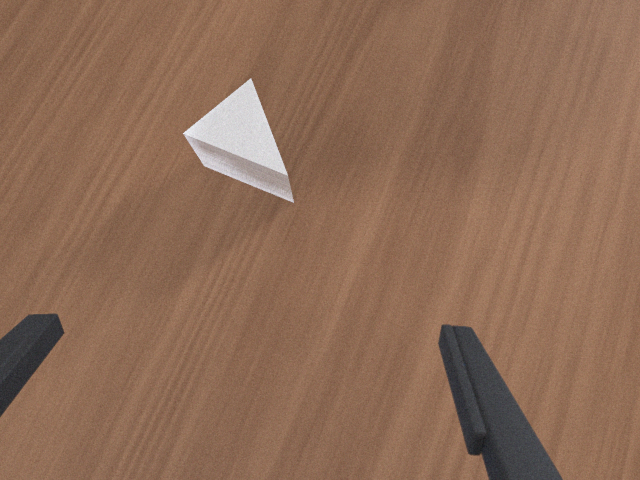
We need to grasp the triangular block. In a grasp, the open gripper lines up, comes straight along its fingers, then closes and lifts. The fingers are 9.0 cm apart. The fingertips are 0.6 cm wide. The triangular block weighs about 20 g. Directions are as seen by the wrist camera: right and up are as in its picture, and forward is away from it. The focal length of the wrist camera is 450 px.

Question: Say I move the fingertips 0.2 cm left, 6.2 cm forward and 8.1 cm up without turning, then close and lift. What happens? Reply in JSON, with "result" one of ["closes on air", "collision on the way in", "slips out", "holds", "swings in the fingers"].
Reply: {"result": "closes on air"}

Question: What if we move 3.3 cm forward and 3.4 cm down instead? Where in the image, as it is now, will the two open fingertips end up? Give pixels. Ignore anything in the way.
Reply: (122, 412) and (411, 421)

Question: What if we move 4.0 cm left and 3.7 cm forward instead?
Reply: (2, 301) and (281, 309)
